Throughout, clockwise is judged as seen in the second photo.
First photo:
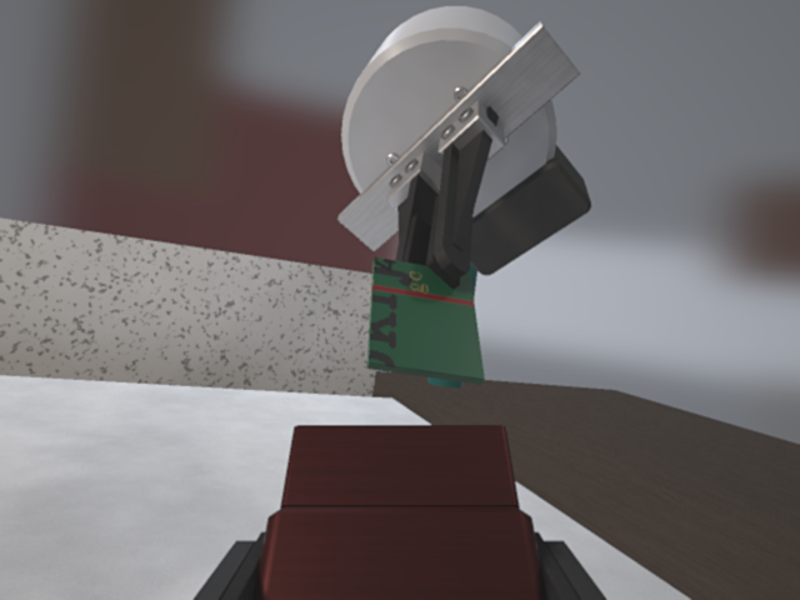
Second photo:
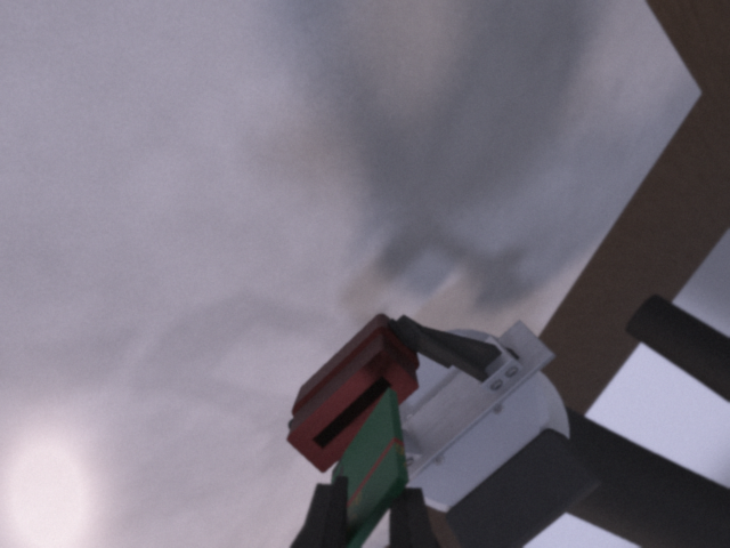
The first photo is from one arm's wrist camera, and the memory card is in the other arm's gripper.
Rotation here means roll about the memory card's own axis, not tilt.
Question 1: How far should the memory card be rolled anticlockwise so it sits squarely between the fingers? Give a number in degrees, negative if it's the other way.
30.6
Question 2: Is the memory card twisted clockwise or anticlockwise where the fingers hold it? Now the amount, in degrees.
clockwise, 30.6°
